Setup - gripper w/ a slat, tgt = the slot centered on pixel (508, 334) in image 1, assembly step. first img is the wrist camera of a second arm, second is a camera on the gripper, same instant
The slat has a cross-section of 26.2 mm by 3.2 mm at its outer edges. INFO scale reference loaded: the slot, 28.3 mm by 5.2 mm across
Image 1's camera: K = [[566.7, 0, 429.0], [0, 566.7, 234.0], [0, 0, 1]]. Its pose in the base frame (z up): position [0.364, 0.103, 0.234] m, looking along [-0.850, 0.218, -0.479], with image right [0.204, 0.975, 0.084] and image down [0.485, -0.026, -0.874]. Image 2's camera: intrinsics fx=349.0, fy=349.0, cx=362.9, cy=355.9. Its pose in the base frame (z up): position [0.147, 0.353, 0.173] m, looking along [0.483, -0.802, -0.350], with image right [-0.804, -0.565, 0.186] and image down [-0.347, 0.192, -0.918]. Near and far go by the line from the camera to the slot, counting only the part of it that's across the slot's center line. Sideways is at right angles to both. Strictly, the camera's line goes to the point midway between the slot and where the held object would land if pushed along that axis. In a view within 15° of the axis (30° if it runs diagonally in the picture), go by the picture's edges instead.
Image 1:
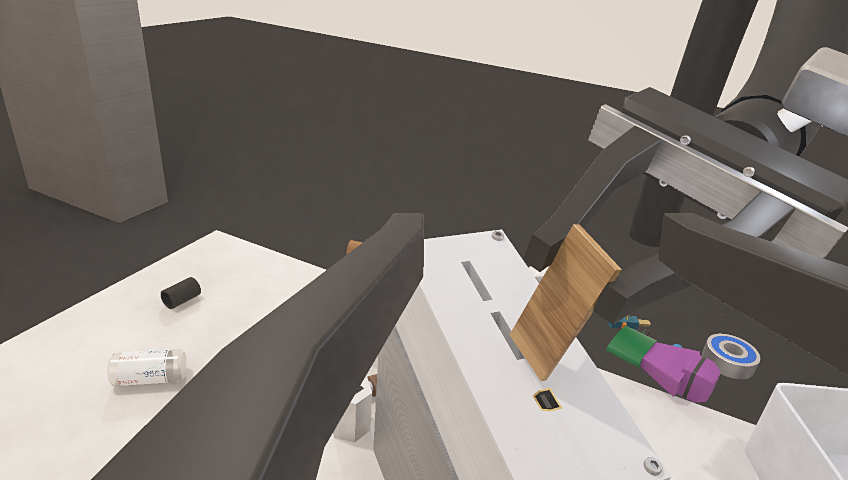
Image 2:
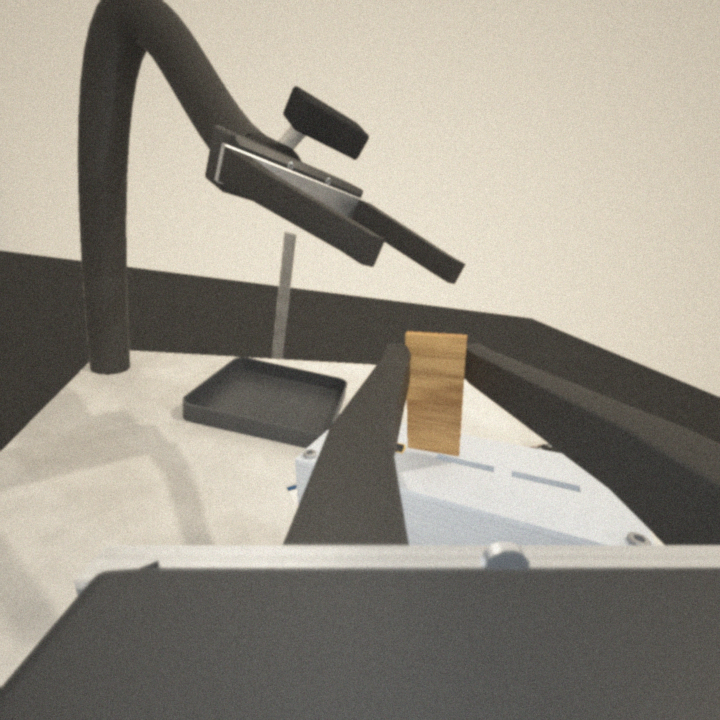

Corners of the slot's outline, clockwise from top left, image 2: (437, 453), (494, 466), (493, 472), (435, 458)
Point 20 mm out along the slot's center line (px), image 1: (519, 305)
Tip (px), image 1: (527, 357)

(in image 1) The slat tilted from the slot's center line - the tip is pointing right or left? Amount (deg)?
Left, 7 degrees
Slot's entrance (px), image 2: (464, 462)
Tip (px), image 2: (433, 450)
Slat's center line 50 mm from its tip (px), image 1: (579, 273)

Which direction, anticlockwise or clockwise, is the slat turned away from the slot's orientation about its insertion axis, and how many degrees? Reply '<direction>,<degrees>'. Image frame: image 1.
anticlockwise,4

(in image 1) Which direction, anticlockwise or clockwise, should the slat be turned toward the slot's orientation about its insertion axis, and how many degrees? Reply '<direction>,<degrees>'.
clockwise,4

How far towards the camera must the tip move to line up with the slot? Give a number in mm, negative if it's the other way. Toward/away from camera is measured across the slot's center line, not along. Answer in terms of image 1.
-10.9

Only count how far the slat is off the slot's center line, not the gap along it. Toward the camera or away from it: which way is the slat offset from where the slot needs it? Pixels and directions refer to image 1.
Toward
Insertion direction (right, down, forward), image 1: [-0.16, 0.76, 0.63]
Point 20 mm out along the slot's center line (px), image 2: (467, 426)
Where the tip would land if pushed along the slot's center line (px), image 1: (525, 361)
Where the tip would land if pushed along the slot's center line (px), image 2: (432, 456)
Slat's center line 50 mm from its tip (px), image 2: (435, 363)

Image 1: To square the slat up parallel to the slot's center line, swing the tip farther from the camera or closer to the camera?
Farther

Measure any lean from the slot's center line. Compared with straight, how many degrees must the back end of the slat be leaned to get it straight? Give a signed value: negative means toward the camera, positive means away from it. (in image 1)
-7°
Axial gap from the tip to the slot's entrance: 3.3 mm

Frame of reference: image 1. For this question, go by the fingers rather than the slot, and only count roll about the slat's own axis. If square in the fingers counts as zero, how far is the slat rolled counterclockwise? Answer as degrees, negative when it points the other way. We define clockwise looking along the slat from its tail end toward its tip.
-20
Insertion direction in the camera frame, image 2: [0.00, 0.96, 0.28]

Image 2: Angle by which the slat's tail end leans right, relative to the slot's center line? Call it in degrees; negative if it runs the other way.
-1
